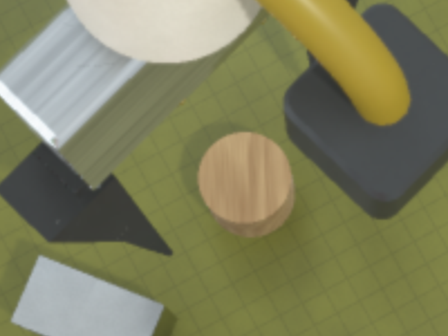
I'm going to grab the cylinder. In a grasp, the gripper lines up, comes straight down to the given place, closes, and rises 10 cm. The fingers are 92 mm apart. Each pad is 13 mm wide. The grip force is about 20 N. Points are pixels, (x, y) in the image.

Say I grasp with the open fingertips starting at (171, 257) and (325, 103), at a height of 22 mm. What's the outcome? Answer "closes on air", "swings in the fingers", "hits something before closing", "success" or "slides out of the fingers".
success
